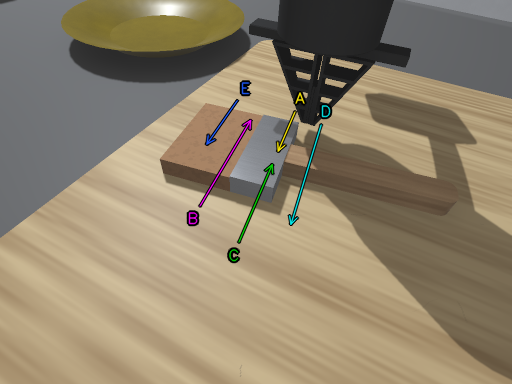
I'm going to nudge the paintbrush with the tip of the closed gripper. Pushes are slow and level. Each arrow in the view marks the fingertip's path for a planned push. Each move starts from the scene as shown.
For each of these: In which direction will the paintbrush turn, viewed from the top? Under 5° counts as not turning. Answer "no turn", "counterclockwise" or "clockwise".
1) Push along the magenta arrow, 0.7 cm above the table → clockwise
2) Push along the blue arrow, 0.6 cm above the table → counterclockwise
